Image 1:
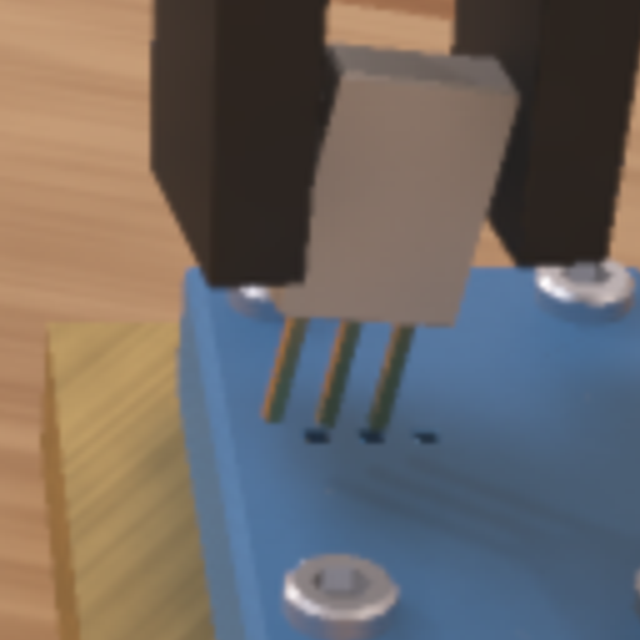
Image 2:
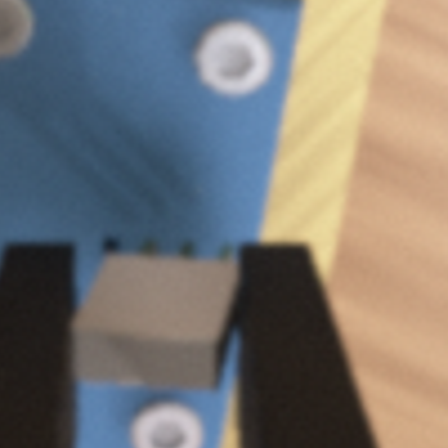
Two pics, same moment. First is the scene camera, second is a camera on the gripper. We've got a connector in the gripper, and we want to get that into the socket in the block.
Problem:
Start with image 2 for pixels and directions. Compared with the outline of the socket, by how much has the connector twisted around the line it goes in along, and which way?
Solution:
Anticlockwise, 9°.
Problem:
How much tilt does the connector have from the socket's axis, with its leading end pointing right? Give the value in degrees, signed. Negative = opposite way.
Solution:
9
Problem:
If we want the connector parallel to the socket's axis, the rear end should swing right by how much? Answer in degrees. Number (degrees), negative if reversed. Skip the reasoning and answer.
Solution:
9
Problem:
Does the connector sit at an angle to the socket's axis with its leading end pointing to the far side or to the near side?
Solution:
Far side
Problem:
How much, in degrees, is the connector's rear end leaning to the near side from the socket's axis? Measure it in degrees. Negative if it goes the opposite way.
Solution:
2
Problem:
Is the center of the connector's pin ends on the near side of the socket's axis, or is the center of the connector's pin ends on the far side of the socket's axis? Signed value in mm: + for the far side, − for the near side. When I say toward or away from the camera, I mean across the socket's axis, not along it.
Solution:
-1
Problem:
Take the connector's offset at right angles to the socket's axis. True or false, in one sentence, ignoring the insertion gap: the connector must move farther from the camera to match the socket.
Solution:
True, it must move farther from the camera.
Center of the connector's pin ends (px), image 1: [324, 422]
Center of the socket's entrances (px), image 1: [372, 434]
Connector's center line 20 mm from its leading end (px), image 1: [402, 137]
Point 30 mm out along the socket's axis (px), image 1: [413, 0]
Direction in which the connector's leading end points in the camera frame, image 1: [-0.25, 0.91, 0.34]
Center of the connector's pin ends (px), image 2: [189, 247]
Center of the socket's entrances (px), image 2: [148, 252]
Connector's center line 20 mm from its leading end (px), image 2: [153, 335]
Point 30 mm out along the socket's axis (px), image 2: [147, 403]
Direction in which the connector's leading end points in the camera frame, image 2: [0.16, -0.32, 0.94]
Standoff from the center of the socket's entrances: 2 mm
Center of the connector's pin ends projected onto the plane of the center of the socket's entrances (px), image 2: [188, 238]
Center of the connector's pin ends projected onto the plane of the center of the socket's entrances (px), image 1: [321, 450]
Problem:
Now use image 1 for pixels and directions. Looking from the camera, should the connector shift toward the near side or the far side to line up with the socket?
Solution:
Far side
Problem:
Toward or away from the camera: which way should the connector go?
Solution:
Away from the camera
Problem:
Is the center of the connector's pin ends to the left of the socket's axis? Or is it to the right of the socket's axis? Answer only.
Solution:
Left
